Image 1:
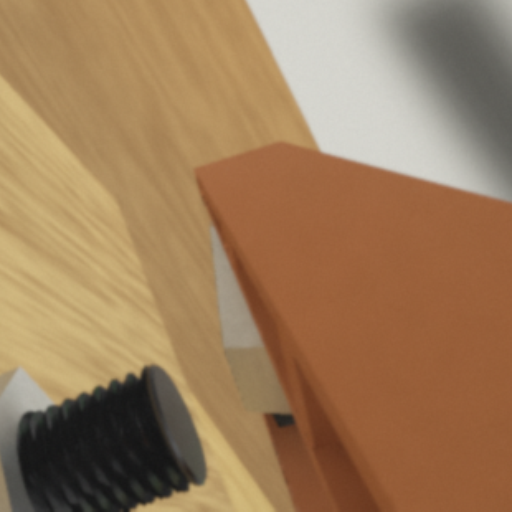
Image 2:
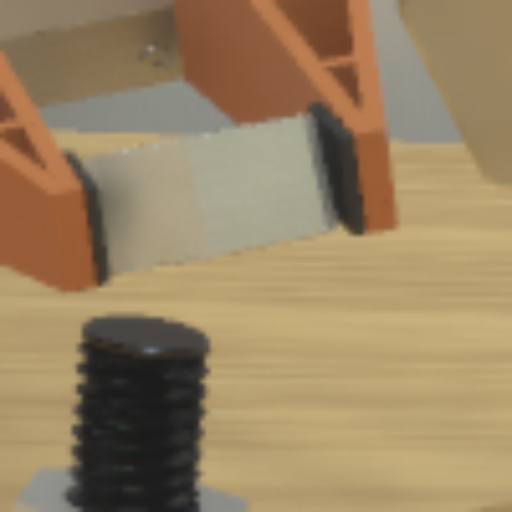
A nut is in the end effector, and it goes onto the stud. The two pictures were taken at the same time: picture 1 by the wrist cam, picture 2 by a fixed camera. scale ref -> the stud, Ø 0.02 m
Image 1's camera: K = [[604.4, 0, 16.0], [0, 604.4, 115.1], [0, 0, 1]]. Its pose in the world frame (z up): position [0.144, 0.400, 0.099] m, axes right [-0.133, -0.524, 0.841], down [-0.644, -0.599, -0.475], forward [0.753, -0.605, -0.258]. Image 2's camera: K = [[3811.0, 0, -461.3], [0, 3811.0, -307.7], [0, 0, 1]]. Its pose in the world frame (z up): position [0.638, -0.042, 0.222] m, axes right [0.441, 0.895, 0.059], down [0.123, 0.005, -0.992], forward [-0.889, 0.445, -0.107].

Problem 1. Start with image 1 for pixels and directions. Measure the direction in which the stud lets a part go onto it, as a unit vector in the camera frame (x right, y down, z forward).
[-0.84, 0.48, 0.26]
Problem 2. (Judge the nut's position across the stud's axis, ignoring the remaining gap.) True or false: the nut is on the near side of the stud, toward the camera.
False
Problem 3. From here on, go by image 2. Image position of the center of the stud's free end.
(145,331)
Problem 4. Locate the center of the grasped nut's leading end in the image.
(223,251)
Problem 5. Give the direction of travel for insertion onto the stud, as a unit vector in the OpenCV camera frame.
[-0.06, 0.99, 0.11]
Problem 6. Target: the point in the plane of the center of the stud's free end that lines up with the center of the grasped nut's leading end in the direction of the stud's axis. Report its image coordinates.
(215,360)
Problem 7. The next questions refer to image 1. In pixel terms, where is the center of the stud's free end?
(180,420)
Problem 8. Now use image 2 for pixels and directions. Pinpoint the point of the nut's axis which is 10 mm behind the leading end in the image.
(209,182)
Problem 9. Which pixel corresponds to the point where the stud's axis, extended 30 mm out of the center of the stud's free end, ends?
(161,134)
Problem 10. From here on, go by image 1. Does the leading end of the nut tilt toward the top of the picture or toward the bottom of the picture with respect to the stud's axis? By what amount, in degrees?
20 degrees up
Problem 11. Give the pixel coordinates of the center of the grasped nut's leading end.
(231,297)
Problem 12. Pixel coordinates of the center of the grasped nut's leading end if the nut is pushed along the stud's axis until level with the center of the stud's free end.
(149,332)
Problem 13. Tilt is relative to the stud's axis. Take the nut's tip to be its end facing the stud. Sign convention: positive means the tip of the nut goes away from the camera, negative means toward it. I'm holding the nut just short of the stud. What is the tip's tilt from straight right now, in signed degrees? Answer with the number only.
2
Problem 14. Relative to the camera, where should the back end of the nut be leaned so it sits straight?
Away from the camera
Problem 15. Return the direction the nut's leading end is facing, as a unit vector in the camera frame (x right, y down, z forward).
[-0.89, 0.17, 0.42]
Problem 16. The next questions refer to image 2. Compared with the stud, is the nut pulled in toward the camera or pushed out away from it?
Pulled in
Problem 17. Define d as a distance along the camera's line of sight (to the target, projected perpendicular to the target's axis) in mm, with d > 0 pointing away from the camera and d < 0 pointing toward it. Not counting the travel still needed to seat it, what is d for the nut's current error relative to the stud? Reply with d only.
-11.9
